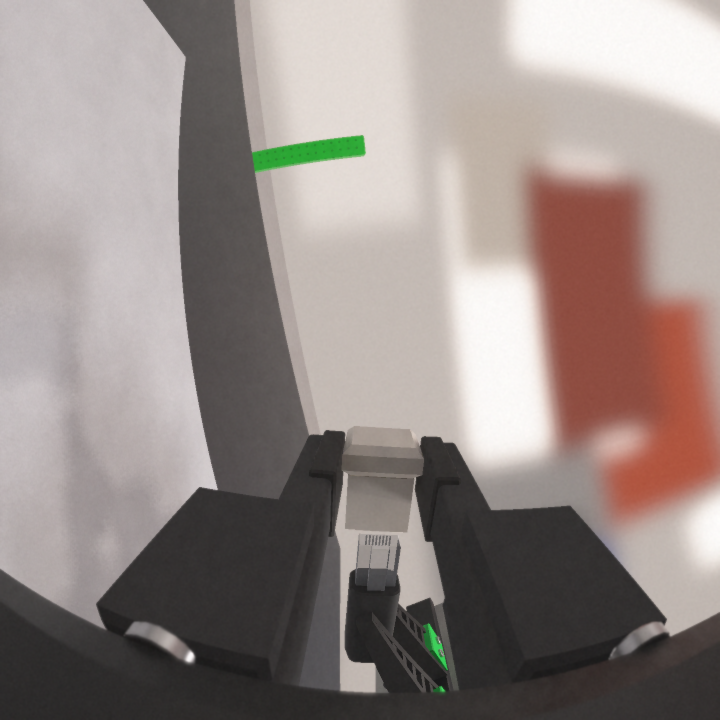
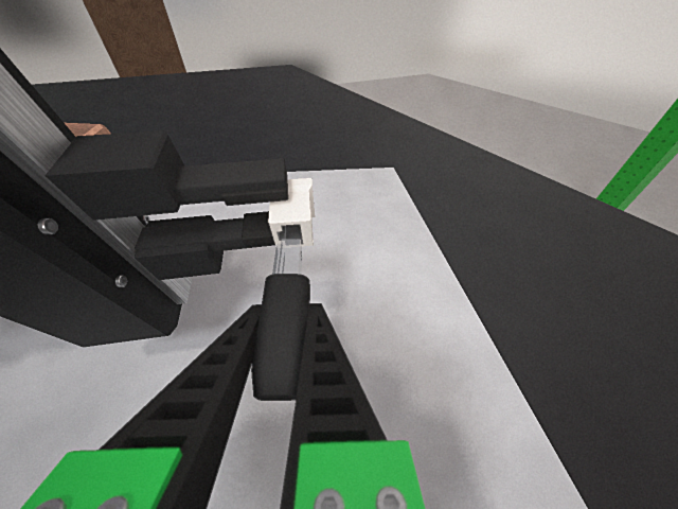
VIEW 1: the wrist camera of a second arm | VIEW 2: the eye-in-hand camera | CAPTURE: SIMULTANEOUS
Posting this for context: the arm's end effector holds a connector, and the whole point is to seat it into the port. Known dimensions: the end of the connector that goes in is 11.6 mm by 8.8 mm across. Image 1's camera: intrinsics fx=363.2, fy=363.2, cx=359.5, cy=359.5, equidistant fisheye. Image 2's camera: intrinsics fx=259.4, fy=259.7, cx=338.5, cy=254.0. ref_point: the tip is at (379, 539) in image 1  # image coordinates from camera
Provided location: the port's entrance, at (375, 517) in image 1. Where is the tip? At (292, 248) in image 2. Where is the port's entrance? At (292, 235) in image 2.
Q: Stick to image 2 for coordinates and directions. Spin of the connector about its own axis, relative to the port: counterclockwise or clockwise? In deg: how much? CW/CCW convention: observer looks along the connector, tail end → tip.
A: 3° clockwise
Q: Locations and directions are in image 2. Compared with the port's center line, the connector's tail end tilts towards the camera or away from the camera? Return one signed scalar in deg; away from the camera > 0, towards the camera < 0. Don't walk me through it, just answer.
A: 1
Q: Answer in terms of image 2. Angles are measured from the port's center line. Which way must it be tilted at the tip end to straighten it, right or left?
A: left
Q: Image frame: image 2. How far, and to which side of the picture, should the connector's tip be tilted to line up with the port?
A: 5° to the left
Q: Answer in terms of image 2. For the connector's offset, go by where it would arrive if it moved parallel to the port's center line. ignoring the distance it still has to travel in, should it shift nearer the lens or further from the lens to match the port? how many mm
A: further from the lens, 1.6 mm
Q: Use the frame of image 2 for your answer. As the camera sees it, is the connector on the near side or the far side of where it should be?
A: the near side
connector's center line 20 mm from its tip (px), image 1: (373, 592)
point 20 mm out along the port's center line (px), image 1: (370, 571)
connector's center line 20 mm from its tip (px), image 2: (287, 297)
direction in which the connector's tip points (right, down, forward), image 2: [-0.03, -0.82, 0.58]
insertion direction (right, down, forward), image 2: [-0.11, -0.81, 0.58]
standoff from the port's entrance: 7.8 mm
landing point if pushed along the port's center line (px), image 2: (292, 232)
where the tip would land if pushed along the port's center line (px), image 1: (381, 517)
